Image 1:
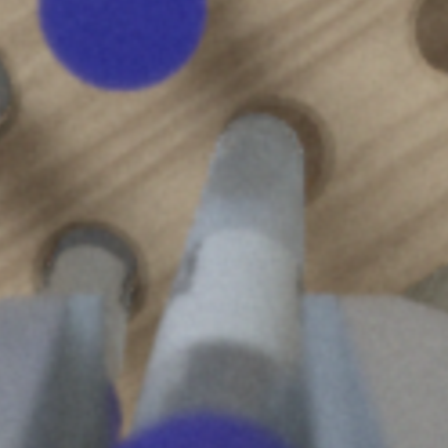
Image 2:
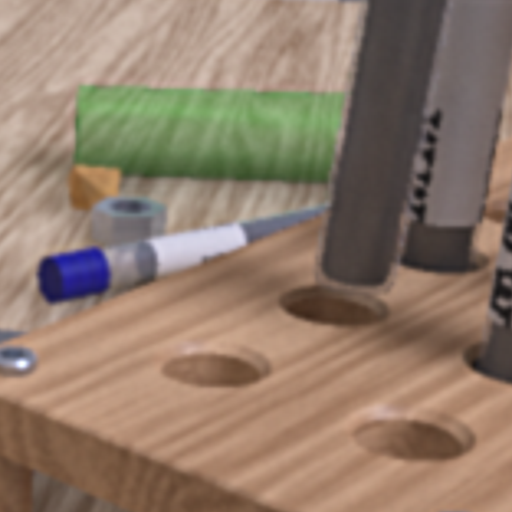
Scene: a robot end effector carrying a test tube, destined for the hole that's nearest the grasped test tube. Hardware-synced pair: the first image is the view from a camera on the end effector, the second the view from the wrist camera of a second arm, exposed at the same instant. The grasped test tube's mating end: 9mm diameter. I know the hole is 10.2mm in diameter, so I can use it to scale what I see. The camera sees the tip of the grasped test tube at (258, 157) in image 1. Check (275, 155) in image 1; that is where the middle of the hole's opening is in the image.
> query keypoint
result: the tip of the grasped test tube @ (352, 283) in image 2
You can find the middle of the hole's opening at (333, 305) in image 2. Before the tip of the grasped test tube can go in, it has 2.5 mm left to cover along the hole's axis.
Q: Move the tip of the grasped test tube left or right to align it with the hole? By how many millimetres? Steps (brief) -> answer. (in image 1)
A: Tip at (258, 157), hole at (275, 155)
Gap along the axis ≈ 2.5 mm
Pushed straight in, it lands at (257, 153)
Its miss has a component of 18.2 px left
Scale that way ≈ 9.86 px/mm
Offset = 18.2 / 9.86 = 1.8 mm
=> 1.8 mm right
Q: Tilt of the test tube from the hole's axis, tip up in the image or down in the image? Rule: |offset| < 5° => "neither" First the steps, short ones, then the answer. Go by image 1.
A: Tip at (258, 157)
50 mm back along its center line: (239, 289)
If it were straight, that would be at (284, 275)
The difference has a component of 13.4 px down in the image
At about 14.05 px/mm, that's 13.4 / 14.05 = 1.0 mm
Its tail end leans asin(1.0 / 50) = 1° that way, so its tip points up in the image
=> neither
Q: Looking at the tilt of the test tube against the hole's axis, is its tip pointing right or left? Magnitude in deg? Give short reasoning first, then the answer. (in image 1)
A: Tip at (258, 157)
50 mm back along its center line: (239, 289)
If it were straight, that would be at (284, 275)
The difference has a component of 44.2 px left
At about 14.35 px/mm, that's 44.2 / 14.35 = 3.1 mm
Its tail end leans asin(3.1 / 50) = 4° that way, so its tip points right
=> 4° right
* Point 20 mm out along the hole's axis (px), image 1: (286, 192)
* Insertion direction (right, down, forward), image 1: [-0.01, -0.22, 0.98]
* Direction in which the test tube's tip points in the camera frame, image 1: [0.05, -0.24, 0.97]
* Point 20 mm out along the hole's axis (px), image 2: (357, 126)
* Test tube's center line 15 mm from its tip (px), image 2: (378, 148)
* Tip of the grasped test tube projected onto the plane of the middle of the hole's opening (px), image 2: (349, 305)
